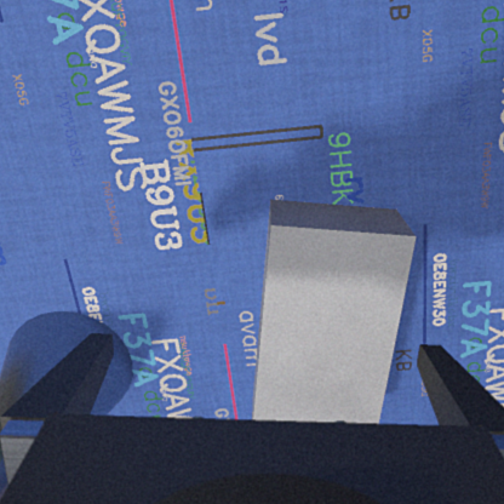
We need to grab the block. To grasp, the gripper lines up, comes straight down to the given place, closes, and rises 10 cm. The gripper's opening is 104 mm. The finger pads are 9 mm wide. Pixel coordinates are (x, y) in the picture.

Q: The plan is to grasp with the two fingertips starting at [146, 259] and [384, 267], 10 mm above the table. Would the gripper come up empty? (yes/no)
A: yes
